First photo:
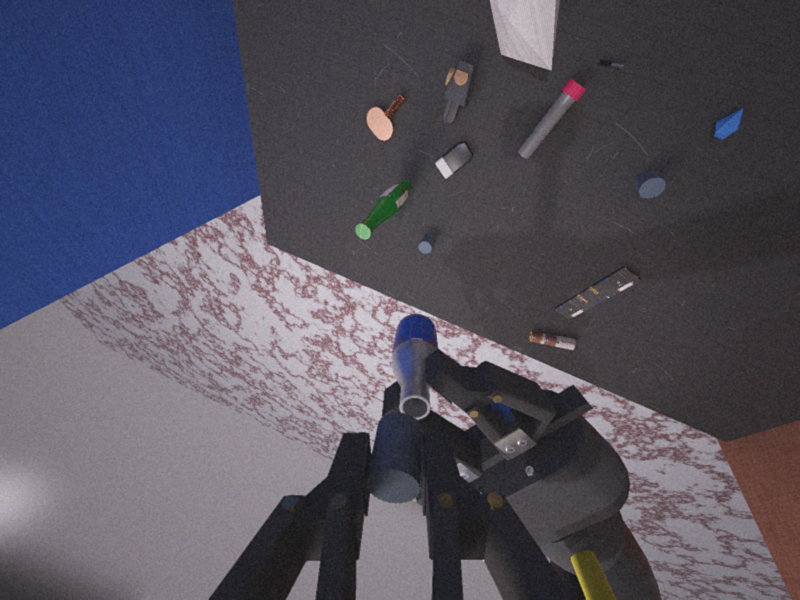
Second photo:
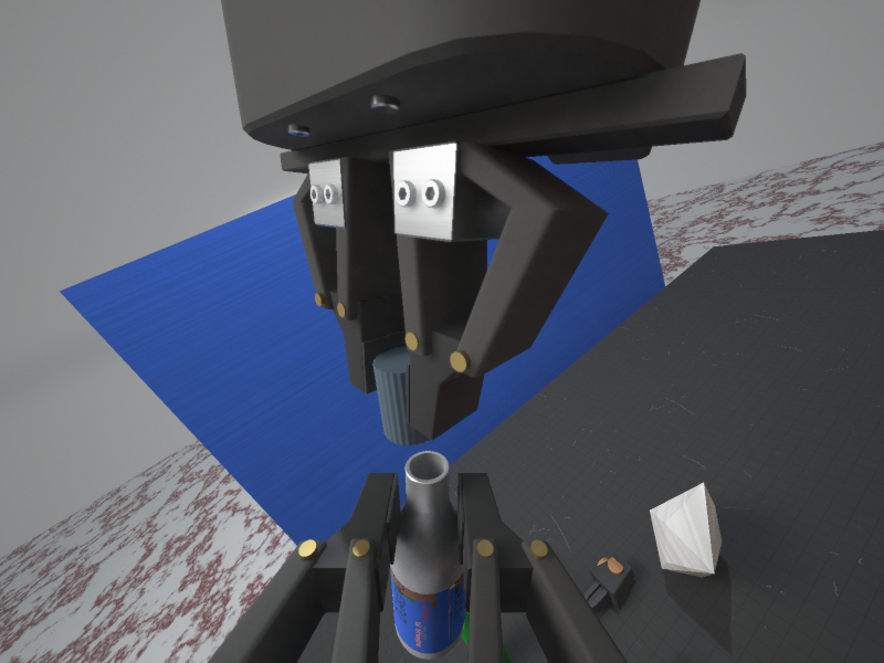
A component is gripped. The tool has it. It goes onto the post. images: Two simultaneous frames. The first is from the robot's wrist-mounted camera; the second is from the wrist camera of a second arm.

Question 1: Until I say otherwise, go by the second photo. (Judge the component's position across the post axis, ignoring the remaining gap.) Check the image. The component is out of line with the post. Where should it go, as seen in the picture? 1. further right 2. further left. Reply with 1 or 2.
1
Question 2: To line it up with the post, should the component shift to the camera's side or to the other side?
the camera's side
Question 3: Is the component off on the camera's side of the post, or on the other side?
the other side
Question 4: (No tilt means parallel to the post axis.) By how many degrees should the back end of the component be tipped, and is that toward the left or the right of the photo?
3.9°, toward the right.
